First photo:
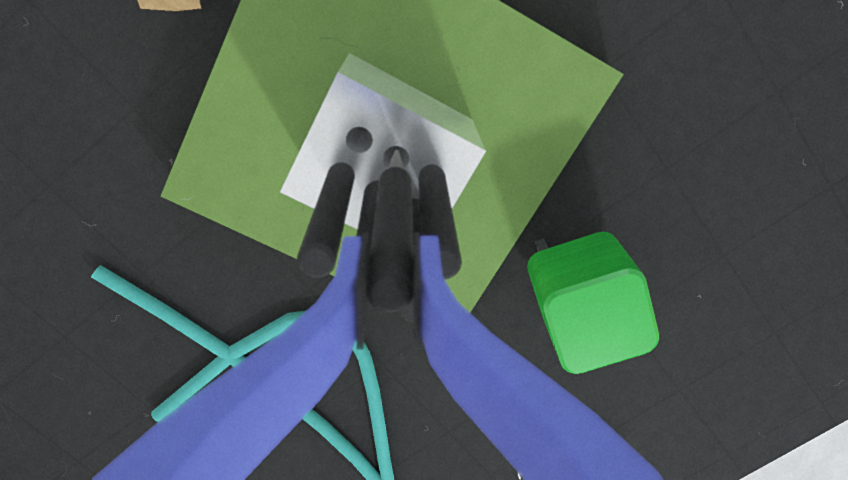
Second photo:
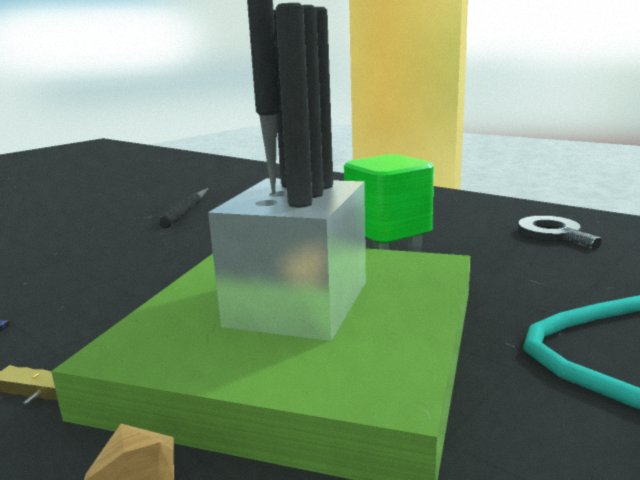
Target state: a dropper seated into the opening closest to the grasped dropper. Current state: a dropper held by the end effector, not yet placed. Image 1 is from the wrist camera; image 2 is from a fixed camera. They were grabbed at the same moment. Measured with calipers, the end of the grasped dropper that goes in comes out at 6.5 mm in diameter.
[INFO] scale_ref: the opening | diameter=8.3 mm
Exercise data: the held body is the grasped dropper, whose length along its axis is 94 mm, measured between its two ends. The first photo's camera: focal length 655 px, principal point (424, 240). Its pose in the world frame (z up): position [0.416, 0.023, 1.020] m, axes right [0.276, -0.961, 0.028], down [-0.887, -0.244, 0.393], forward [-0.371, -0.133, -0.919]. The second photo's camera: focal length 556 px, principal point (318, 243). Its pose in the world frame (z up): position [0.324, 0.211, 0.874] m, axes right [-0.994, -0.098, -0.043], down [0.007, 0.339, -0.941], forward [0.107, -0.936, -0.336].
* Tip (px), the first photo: (396, 151)
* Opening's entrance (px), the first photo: (396, 158)
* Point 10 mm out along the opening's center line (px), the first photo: (395, 168)
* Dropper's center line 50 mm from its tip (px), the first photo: (394, 208)
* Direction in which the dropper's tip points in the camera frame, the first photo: [-0.03, -0.39, 0.92]
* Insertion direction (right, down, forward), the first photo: [-0.03, -0.39, 0.92]
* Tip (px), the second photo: (273, 193)
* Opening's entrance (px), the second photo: (279, 193)
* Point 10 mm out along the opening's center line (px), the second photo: (278, 167)
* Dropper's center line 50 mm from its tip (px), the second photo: (263, 53)
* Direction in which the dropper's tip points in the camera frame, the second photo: [0.04, 0.94, 0.34]
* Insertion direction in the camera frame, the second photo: [0.04, 0.94, 0.34]
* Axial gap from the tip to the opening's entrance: 0 mm
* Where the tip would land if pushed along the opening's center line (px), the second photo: (273, 194)
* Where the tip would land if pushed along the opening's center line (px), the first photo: (396, 151)
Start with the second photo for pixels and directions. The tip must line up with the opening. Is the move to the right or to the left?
Right
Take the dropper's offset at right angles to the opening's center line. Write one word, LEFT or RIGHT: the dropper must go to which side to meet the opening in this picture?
RIGHT
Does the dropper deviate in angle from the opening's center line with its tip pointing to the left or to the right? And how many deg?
0 degrees
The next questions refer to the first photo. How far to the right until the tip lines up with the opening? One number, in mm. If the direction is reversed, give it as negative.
0
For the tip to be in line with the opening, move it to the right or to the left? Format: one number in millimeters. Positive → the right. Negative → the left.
0
